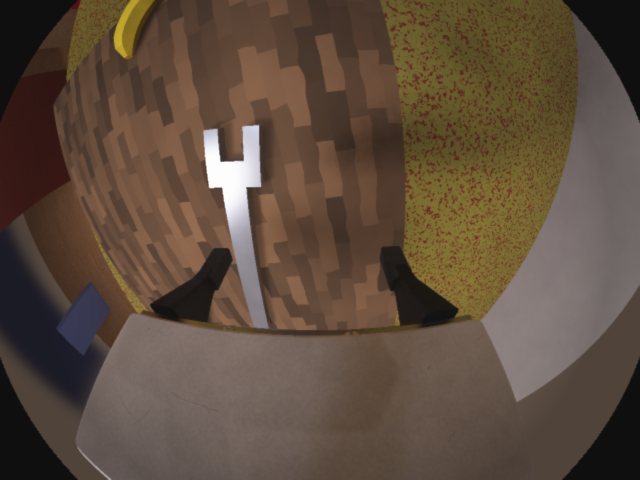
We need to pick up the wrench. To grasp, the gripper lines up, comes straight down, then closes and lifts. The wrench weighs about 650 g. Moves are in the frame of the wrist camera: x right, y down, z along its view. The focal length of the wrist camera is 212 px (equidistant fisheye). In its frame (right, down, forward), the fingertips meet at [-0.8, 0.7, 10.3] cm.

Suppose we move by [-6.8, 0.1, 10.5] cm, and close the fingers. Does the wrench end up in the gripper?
Yes

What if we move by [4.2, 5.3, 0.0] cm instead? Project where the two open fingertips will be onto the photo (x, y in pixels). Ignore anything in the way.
[311, 351] and [440, 339]

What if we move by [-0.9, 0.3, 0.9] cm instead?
[223, 257] and [359, 257]

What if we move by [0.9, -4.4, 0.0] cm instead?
[249, 170] and [393, 168]

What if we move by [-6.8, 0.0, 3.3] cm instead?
[172, 249] and [262, 249]
